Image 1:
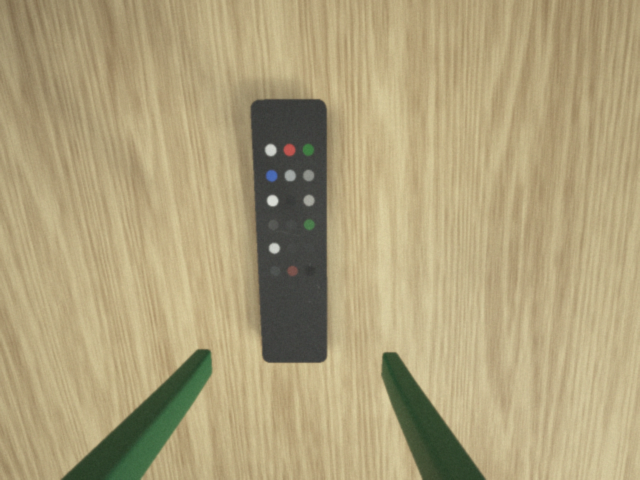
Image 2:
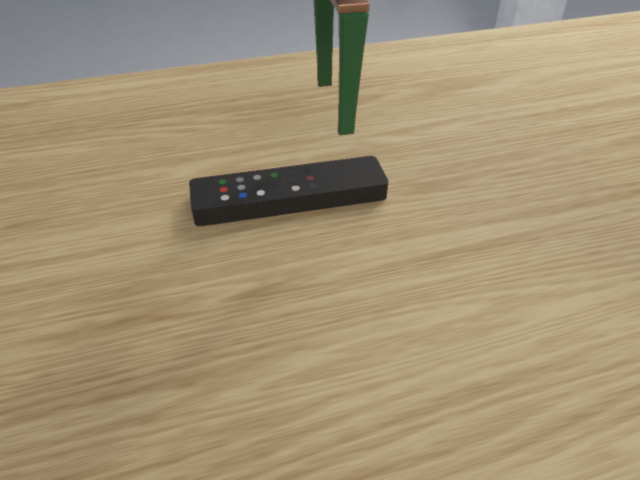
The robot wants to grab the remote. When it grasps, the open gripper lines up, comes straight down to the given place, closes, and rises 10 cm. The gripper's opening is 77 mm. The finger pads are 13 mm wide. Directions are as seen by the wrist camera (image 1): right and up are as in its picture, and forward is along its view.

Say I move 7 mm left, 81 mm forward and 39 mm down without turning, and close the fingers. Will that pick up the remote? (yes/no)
no
